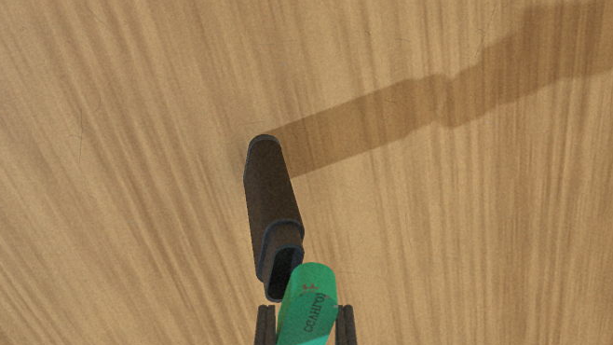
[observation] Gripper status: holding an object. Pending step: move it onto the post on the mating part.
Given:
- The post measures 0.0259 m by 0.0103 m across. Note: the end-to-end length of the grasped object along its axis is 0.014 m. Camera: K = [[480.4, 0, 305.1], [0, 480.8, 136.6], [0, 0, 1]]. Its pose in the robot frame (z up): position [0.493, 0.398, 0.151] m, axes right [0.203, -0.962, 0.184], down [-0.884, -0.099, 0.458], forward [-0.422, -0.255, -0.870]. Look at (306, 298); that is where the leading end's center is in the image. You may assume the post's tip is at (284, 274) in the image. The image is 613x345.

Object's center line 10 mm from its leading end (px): (306, 321)
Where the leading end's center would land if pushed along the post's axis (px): (301, 279)
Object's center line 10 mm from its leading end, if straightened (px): (312, 322)
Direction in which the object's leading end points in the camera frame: [0.00, -0.41, 0.91]
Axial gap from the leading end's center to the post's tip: 8.4 mm
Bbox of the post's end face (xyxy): [265, 243, 304, 302]
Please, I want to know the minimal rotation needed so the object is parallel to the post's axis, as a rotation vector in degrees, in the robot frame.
[11, -1, 0]
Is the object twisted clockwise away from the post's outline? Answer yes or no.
Yes
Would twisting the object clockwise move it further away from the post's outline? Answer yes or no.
Yes
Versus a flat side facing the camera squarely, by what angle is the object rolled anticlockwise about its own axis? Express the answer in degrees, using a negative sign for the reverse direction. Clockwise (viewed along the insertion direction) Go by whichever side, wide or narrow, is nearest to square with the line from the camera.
-16
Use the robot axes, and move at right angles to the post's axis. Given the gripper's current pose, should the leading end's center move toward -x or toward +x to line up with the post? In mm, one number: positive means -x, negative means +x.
-2.2
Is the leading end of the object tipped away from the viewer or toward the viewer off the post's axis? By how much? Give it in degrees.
Away, 5 deg
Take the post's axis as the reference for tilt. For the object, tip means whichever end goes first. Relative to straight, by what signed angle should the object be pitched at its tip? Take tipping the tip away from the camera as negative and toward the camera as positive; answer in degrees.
+5°
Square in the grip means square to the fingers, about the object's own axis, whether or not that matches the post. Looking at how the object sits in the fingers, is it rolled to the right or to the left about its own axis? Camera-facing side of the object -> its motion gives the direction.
Right
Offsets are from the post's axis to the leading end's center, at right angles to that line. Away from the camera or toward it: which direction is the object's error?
Away from the camera.
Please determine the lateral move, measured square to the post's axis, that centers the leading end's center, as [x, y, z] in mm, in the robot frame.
[2.2, 6.4, 0.0]
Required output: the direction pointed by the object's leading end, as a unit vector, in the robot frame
[-0.02, -0.19, -0.98]
